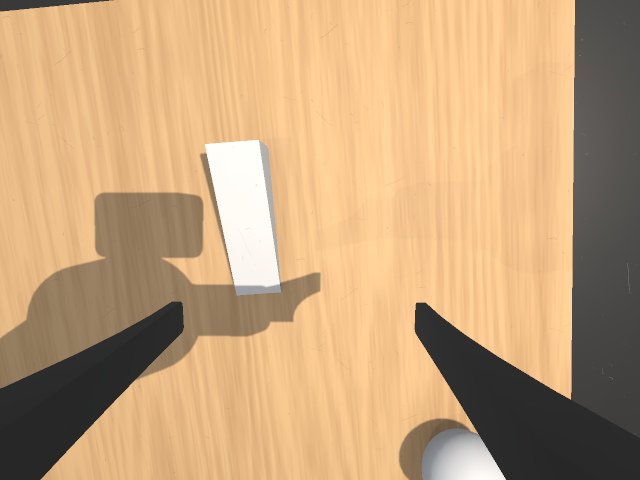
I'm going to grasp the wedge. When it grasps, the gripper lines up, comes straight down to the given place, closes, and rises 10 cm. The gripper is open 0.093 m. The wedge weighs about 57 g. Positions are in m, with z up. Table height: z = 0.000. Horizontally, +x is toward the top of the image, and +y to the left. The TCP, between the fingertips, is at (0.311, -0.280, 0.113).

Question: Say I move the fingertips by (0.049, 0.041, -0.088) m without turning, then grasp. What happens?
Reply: It's held firmly, and lifts cleanly.

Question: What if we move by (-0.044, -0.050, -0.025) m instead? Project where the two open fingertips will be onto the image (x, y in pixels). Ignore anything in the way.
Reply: (310, 386) and (502, 387)

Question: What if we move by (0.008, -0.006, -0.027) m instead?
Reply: (216, 280) and (413, 280)

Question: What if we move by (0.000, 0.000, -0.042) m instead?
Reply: (215, 287) and (394, 288)

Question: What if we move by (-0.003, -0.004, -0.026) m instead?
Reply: (213, 302) and (409, 303)
